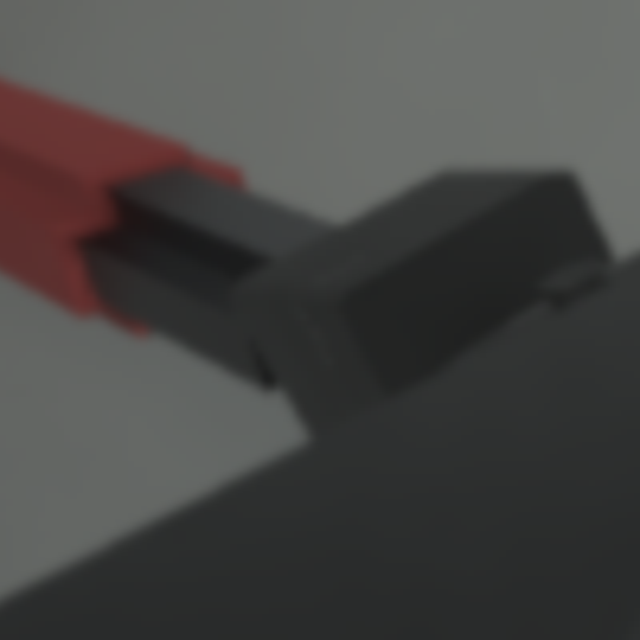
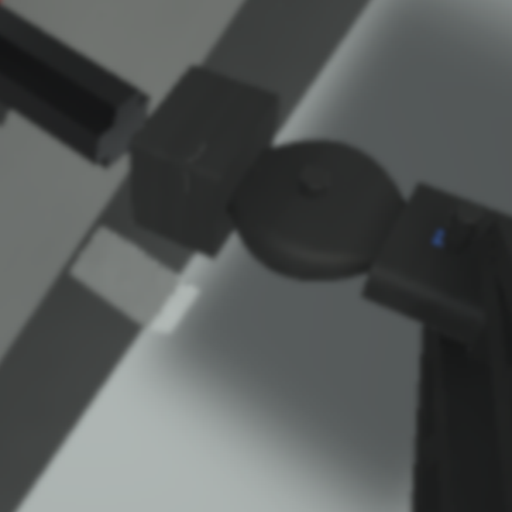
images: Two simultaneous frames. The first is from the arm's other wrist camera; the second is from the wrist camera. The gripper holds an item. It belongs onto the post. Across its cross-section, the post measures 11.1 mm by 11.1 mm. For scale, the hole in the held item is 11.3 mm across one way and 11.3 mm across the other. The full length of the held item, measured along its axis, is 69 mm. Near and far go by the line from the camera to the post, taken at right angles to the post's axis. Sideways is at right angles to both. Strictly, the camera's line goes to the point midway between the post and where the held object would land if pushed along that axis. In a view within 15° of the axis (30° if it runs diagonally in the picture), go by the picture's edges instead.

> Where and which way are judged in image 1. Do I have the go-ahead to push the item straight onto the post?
Not yet. Tilt the item's tail end 10 degrees down in the image, pivoting on its leading end. Roll it 8 degrees clockwise, as seen from its tail end. Move the item 1.0 mm down in the image and 1.0 mm toward the camera. Then slide it straight on.
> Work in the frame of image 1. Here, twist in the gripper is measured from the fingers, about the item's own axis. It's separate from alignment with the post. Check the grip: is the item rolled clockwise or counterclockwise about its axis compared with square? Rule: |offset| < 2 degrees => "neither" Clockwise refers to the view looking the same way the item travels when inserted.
neither
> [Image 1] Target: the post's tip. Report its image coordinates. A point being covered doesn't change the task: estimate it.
(343,323)
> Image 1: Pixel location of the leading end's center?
(405,333)
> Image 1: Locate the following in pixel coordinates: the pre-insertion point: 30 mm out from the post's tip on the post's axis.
(614,446)
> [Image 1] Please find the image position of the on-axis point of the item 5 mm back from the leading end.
(450,338)
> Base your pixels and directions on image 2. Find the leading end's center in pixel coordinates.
(161,146)
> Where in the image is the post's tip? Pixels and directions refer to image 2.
(123,131)
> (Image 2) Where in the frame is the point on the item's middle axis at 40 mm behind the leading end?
(468,269)
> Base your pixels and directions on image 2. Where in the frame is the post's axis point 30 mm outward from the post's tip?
(318,255)
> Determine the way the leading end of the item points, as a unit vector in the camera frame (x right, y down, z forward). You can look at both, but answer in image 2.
[-0.84, -0.41, 0.36]
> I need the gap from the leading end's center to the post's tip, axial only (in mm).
5.3 mm
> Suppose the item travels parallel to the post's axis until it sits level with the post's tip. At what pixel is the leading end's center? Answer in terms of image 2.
(129,125)
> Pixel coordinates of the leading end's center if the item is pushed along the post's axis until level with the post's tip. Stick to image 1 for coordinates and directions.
(364,315)
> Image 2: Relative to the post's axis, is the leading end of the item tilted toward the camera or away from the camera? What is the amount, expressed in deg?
away, 2 degrees
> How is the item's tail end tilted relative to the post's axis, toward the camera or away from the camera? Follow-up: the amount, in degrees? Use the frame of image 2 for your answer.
toward, 2 degrees
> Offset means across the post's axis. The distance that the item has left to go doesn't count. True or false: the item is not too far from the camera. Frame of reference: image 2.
False
